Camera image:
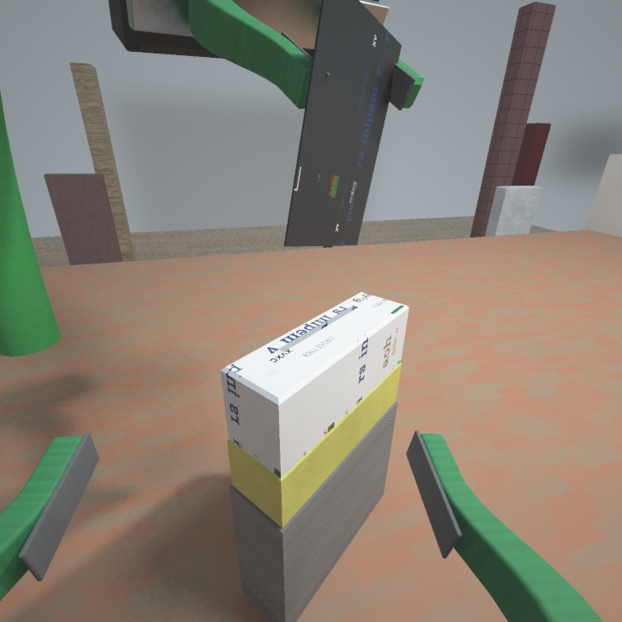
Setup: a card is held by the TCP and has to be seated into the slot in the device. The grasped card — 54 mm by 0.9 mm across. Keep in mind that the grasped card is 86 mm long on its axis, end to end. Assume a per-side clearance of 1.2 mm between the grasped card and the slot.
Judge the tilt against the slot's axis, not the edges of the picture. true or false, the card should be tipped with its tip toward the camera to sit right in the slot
false
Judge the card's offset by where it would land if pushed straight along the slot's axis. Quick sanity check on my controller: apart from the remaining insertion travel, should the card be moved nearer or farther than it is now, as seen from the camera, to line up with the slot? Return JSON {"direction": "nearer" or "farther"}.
{"direction": "nearer"}
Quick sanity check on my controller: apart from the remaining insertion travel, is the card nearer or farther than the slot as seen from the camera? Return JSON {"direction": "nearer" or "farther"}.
{"direction": "farther"}
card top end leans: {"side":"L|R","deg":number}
{"side":"R","deg":9}
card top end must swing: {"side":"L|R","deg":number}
{"side":"L","deg":9}
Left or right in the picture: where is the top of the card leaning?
Right
